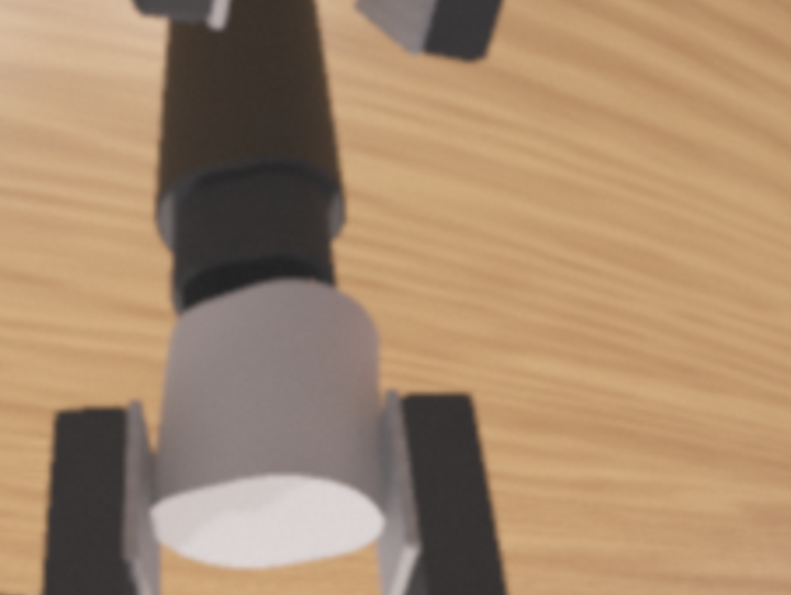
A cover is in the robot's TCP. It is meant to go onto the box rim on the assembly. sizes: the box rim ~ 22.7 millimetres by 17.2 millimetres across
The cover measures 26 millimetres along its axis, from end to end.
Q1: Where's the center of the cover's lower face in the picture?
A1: (273, 340)

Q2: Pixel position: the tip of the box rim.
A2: (254, 297)

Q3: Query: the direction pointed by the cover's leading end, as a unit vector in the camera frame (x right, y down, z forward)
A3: [0.03, -0.87, 0.49]

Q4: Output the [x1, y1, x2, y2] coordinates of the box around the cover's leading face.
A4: [169, 279, 378, 392]

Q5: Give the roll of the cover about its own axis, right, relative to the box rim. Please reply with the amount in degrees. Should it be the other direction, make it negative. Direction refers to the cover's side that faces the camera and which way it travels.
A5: -17

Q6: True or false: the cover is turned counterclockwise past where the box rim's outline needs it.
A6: True

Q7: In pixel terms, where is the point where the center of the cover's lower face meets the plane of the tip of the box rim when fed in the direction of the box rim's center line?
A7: (270, 288)

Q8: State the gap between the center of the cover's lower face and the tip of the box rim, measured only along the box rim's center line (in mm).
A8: 8.7 mm

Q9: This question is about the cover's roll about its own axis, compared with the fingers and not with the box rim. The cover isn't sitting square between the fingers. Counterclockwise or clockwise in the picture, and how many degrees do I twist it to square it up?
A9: Clockwise, 29°

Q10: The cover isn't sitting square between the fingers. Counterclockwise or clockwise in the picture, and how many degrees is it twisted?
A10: Counterclockwise, 29°

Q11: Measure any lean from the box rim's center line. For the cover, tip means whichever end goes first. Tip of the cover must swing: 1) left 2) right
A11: 1

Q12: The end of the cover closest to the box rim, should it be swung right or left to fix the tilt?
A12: It should be swung left.

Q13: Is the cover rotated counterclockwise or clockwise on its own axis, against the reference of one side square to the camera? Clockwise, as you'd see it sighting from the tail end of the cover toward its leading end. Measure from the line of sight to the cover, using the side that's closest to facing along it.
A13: counterclockwise
